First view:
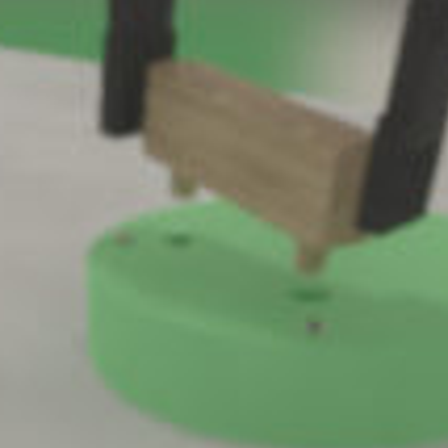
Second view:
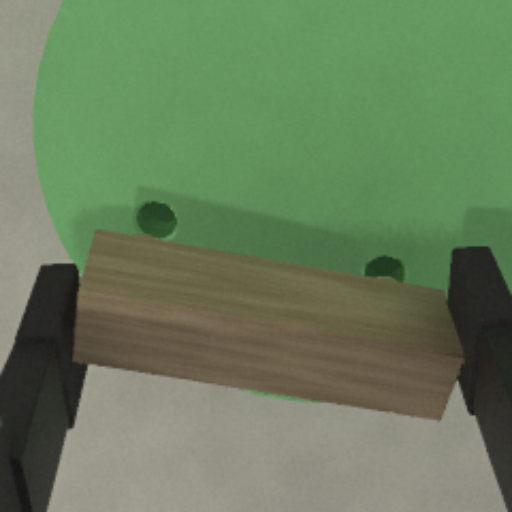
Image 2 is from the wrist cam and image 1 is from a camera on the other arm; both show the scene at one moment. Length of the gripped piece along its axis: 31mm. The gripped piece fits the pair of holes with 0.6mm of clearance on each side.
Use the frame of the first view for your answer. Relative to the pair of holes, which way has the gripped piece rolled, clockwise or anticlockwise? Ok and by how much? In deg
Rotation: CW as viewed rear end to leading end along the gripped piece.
0°
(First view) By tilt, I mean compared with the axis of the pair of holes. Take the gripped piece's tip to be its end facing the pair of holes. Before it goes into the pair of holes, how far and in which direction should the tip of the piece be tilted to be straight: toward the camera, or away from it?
4° toward the camera
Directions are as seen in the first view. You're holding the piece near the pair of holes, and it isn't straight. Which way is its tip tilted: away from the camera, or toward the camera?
away
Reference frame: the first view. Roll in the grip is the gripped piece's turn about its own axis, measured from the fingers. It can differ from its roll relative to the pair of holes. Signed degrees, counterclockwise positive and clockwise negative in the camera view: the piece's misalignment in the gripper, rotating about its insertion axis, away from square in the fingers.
-14°
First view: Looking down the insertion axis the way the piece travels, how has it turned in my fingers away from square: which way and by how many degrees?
Clockwise, 14 degrees
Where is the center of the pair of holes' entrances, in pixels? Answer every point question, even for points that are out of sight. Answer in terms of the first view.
(240, 264)
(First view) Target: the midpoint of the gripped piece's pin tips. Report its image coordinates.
(240, 229)
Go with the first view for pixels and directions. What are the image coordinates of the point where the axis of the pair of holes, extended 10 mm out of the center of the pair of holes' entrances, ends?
(242, 223)
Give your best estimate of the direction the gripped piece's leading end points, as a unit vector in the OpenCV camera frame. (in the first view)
[-0.10, 0.84, 0.54]
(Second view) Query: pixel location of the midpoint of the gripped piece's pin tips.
(264, 269)
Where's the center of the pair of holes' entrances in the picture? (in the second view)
(270, 249)
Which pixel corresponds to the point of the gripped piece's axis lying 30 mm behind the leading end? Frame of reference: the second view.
(267, 357)
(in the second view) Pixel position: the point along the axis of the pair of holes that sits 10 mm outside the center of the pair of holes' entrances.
(265, 273)
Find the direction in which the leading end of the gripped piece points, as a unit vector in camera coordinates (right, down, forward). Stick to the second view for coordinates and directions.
[0.01, -0.56, 0.83]
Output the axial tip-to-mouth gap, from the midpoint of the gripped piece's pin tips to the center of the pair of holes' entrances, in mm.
8 mm
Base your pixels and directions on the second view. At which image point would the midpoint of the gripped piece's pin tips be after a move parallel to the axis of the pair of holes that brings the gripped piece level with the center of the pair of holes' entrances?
(268, 248)
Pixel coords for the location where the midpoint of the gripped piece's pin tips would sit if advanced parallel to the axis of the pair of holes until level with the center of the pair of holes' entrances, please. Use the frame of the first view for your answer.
(239, 264)
